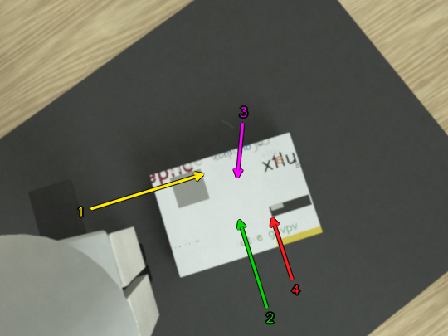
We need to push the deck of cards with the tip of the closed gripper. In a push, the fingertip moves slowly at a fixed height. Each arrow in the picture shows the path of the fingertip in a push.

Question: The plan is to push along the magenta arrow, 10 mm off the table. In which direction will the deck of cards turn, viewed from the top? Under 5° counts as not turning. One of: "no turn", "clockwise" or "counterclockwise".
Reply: no turn
